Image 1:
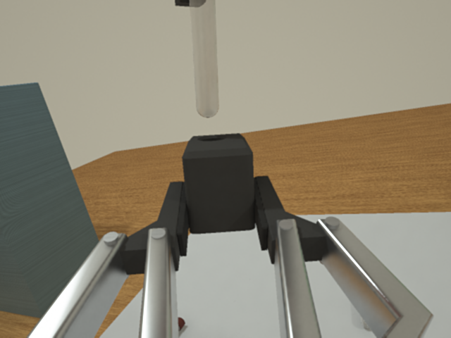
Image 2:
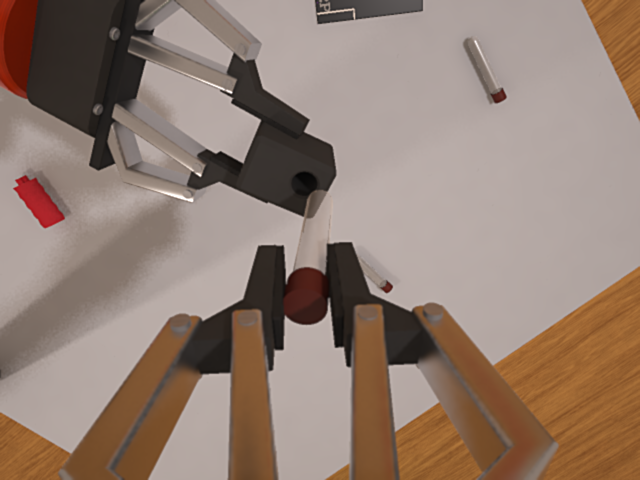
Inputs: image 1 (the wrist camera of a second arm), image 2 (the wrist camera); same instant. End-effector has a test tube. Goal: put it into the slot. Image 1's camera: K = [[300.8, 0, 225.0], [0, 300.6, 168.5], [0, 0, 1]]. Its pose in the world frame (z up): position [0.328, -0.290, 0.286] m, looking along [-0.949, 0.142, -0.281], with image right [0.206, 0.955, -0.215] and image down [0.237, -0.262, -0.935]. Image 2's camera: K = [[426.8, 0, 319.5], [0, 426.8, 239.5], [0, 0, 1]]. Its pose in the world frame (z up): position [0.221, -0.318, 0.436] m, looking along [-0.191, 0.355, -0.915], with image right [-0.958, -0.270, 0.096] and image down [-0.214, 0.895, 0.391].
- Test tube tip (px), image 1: (208, 117)
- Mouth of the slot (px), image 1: (212, 138)
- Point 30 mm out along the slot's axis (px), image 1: (207, 66)
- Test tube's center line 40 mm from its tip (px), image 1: (203, 19)
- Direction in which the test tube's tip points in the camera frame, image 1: [0.03, 0.93, 0.36]
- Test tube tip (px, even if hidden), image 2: (320, 197)
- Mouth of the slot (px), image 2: (304, 185)
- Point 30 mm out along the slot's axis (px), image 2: (303, 219)
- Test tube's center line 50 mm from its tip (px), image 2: (310, 266)
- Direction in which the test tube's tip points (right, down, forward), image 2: [0.06, -0.51, 0.86]
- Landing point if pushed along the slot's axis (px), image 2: (320, 188)
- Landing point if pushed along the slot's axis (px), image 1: (209, 135)
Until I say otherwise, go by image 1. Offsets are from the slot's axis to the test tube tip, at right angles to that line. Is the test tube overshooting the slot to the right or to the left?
left
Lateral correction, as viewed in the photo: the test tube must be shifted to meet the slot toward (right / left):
Right
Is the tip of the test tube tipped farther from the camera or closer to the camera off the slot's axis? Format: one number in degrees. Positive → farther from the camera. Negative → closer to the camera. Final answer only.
+5
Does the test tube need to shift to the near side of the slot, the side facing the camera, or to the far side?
near
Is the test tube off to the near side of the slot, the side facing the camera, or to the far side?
far
